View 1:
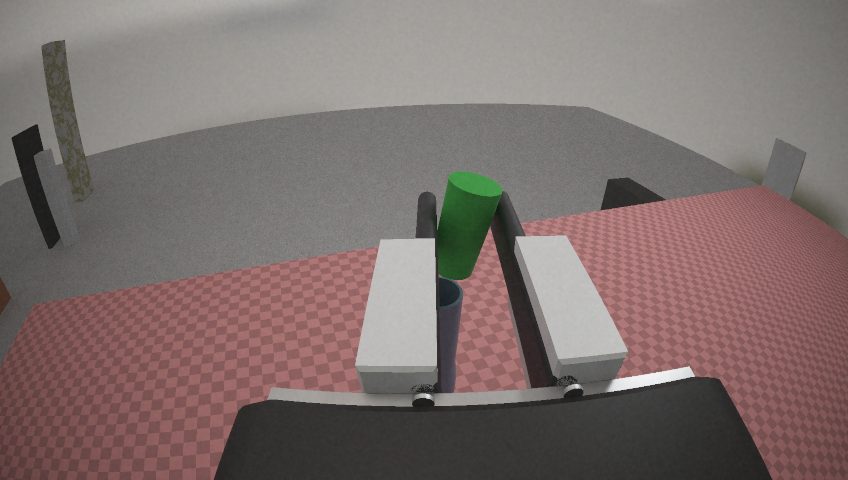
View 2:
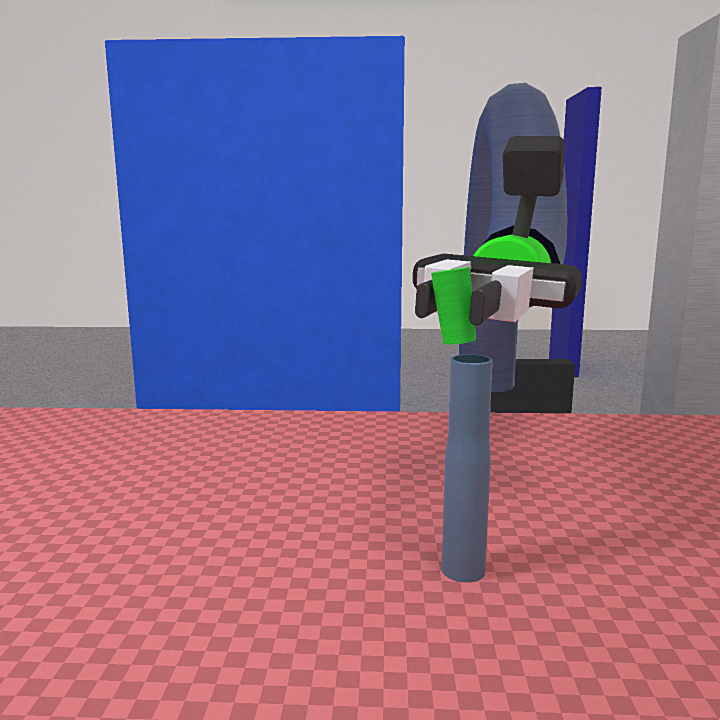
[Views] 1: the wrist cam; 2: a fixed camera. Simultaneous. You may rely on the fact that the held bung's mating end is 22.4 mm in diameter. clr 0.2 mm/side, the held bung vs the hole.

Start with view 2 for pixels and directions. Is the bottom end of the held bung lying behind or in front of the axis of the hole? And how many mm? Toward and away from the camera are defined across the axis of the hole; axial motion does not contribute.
In front, 3.2 mm

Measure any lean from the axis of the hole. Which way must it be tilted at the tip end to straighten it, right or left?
left

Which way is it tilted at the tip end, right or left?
right

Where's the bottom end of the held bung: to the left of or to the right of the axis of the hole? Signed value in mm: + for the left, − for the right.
+7.7

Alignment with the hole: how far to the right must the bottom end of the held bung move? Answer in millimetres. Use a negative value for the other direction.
+7.7

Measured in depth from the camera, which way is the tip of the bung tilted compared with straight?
Toward the camera

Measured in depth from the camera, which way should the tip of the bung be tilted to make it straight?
Away from the camera

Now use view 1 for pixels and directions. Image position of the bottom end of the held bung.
x=451, y=266

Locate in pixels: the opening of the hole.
x=436, y=291

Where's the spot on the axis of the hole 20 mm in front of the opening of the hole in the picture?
x=438, y=257

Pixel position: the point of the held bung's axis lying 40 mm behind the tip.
x=473, y=192

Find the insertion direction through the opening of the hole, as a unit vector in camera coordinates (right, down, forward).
[-0.03, 0.85, 0.53]

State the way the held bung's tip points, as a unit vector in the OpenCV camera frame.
[-0.20, 0.83, 0.53]

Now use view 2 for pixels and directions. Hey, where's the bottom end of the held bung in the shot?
x=459, y=341

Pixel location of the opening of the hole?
x=471, y=358

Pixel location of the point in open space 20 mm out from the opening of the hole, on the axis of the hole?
x=472, y=327

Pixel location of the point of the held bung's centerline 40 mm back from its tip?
x=451, y=277

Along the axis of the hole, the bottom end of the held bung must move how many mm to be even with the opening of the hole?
11.6 mm

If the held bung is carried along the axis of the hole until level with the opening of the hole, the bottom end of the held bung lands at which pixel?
x=459, y=359

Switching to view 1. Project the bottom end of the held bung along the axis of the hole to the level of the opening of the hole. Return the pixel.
x=450, y=285
